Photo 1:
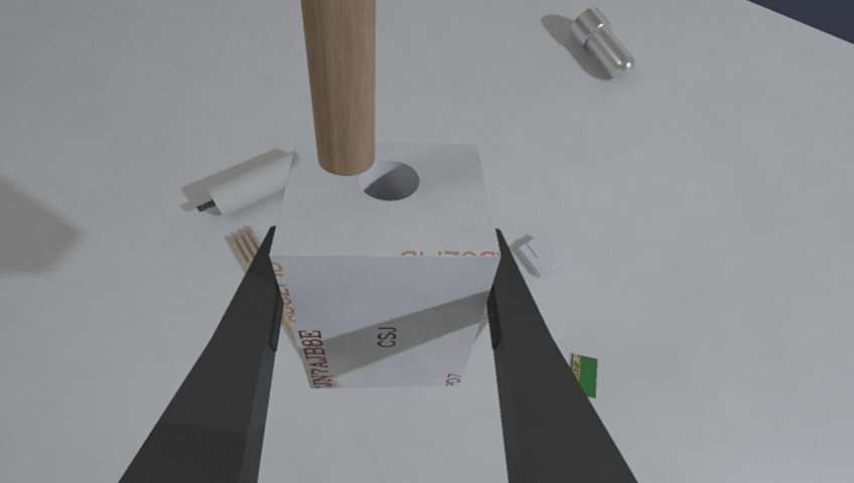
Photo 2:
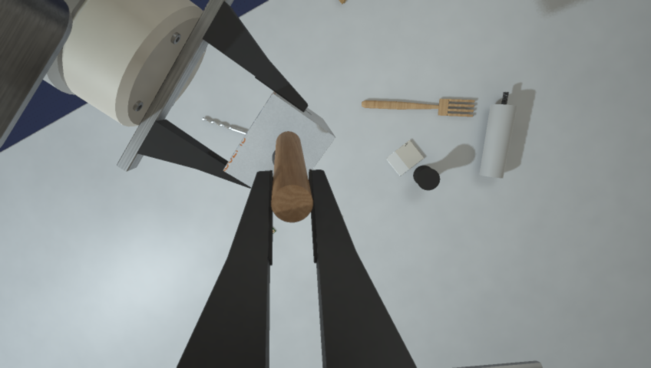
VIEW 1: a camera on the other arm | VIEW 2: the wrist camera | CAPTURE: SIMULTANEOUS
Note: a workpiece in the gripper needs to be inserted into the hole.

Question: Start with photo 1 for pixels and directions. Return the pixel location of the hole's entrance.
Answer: [389, 179]
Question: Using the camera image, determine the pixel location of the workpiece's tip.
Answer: [346, 158]
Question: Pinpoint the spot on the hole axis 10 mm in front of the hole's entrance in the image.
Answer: [389, 142]
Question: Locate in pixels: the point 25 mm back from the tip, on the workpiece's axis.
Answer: [340, 26]
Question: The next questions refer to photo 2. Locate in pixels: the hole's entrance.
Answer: [286, 158]
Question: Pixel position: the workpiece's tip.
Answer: [288, 143]
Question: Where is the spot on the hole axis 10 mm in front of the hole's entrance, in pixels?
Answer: [286, 164]
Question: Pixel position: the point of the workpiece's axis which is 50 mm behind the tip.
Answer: [291, 184]
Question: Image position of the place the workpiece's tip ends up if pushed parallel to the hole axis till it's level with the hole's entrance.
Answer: [288, 139]
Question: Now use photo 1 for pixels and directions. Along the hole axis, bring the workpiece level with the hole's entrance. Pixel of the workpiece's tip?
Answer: [349, 192]
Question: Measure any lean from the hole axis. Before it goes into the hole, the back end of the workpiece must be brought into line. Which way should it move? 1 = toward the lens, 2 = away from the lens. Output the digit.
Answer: 1
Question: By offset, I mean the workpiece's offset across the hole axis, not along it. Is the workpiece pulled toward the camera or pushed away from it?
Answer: pulled
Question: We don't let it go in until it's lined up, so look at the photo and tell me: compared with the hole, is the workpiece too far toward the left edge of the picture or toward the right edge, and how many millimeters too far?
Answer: Toward the left edge, 8.6 mm
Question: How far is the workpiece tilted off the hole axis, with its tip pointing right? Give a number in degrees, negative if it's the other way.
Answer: -1
